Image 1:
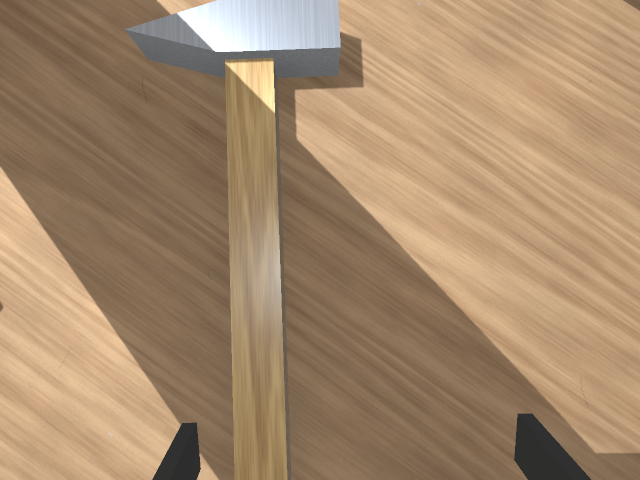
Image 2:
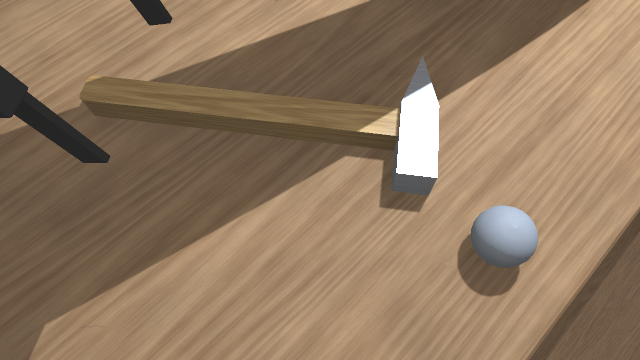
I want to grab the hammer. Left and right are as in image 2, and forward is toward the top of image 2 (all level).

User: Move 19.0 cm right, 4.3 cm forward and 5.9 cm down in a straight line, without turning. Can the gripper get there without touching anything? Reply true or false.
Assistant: false
